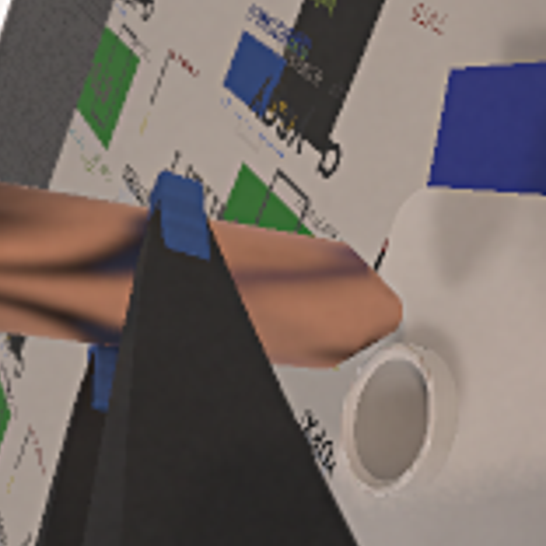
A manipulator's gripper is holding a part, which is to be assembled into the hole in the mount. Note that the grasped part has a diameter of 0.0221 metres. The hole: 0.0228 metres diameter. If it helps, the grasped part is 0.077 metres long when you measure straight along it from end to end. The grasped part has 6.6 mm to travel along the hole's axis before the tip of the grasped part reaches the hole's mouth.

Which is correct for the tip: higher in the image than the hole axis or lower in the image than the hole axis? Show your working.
Tip at (390, 313), hole at (384, 418)
Gap along the axis ≈ 6.6 mm
Pushed straight in, it lands at (418, 319)
Its miss has a component of 103.1 px toward the top of the picture
Scale that way ≈ 5.52 px/mm
Offset = 103.1 / 5.52 = 18.7 mm
Answer: Higher
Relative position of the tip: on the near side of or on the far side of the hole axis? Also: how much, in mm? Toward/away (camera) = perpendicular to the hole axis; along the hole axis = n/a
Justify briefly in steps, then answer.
Tip at (390, 313), hole at (384, 418)
Gap along the axis ≈ 6.6 mm
Pushed straight in, it lands at (418, 319)
Its miss has a component of 15.8 px to the near side
Scale that way ≈ 3.33 px/mm
Offset = 15.8 / 3.33 = 4.7 mm
Answer: Near side, 4.7 mm
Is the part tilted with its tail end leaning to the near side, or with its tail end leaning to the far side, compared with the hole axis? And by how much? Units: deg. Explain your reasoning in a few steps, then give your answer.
If it were straight, the part would be seen about 54° from end-on
It's seen about 53° from end-on
Its tail end leans 54 - 53 = 1° to the near side, so its tip points to the far side
Answer: Near side, 1°
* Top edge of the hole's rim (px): (395, 357)
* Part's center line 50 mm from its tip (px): (132, 277)
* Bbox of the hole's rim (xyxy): [347, 357, 424, 479]
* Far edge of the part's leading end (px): (377, 312)
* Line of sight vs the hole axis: 53°
